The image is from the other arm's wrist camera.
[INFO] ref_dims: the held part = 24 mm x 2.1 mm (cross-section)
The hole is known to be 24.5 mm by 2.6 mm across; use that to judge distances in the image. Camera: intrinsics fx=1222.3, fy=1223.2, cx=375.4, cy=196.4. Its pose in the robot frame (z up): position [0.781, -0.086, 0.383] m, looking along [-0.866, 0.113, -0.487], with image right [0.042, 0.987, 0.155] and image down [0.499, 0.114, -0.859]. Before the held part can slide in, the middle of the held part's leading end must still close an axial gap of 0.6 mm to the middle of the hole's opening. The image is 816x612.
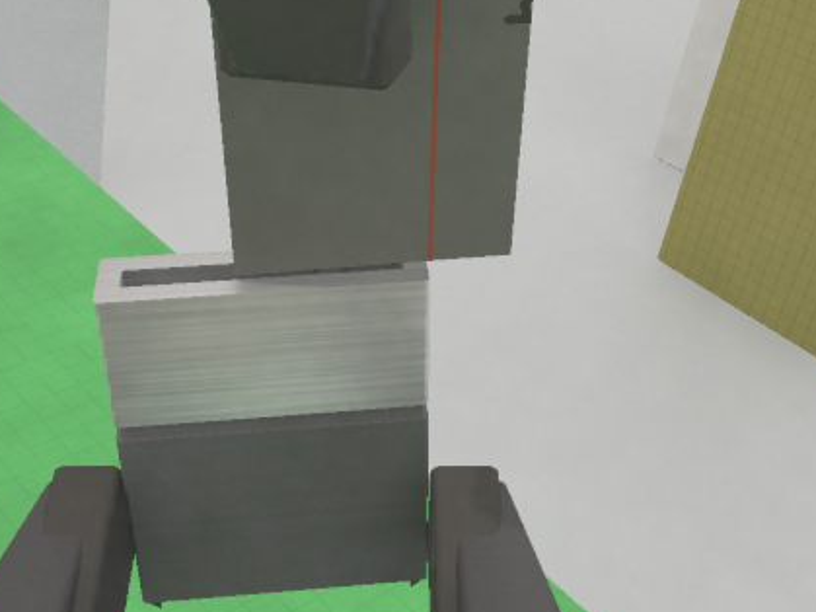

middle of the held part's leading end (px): (372, 258)
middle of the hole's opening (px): (262, 269)
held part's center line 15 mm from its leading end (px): (372, 114)
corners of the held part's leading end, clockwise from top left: (234, 261), (506, 241), (510, 256), (234, 277)
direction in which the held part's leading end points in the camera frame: [0.00, 0.79, 0.61]
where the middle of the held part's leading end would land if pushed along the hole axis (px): (373, 264)
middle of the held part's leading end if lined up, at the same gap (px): (262, 263)

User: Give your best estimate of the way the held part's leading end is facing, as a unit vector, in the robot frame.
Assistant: [-0.13, 0.16, -0.98]

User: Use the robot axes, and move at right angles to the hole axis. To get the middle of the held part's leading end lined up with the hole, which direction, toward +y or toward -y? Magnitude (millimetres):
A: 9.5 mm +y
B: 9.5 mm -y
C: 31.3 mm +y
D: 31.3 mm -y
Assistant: B

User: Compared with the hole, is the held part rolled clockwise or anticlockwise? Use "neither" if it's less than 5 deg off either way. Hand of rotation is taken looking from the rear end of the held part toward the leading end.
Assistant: neither

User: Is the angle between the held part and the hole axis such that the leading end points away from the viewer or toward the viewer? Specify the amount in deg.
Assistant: away, 6 deg

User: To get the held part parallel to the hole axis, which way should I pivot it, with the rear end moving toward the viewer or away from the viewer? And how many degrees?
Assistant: away, 6 deg

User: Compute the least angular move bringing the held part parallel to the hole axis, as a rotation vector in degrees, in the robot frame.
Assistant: [1, -6, -1]
